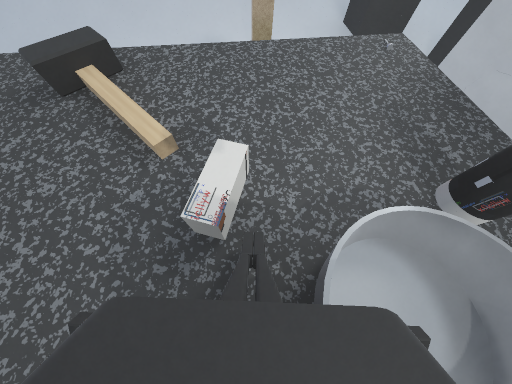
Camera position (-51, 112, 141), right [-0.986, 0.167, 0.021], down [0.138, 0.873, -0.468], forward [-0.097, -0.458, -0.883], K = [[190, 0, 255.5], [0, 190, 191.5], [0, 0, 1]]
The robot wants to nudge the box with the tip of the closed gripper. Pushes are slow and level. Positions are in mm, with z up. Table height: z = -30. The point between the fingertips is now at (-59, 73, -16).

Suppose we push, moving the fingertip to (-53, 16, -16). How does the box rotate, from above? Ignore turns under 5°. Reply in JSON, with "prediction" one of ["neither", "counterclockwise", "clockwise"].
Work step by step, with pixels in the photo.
The push goes from (253, 237) to (237, 181).
In the photo, it goes mostly up.
The center of mass is at (221, 189).
The push's line passes right of the center of mass.
Pushing up, right of the center of mass, turns it counterclockwise.
Answer: {"prediction": "counterclockwise"}
